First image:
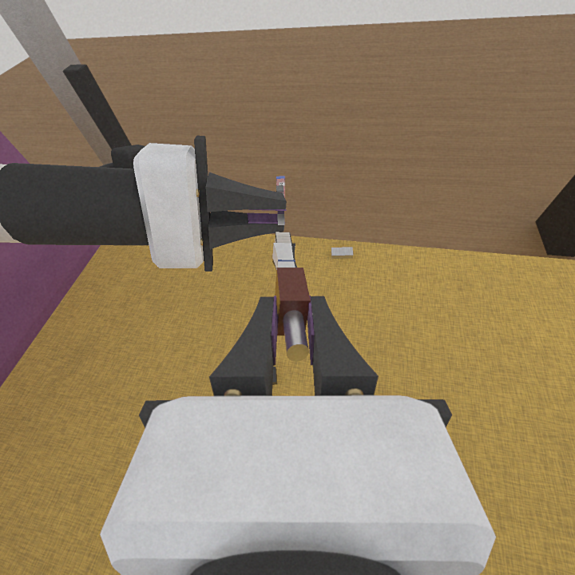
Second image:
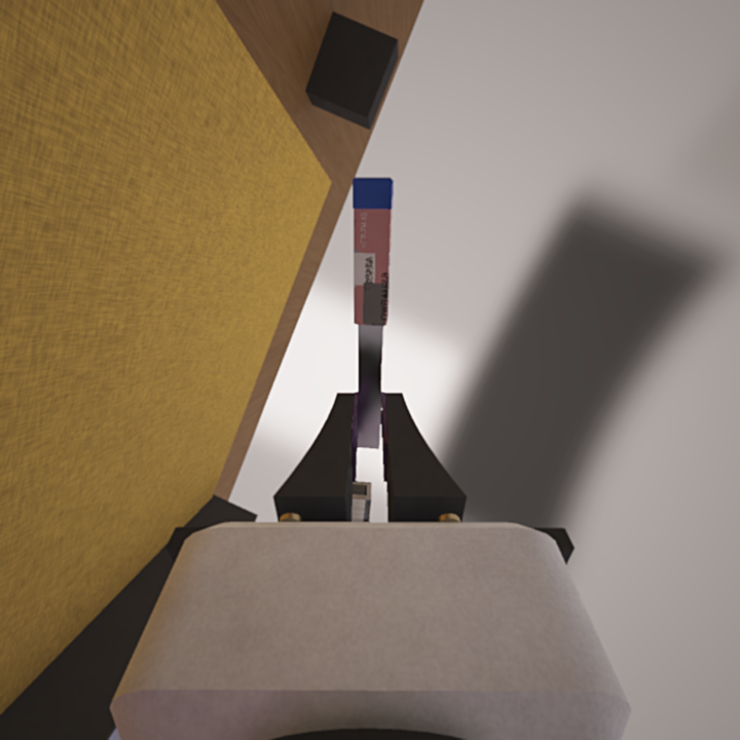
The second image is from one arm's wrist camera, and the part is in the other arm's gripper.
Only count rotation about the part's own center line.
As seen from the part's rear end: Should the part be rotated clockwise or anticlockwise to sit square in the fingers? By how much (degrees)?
anticlockwise, 6°
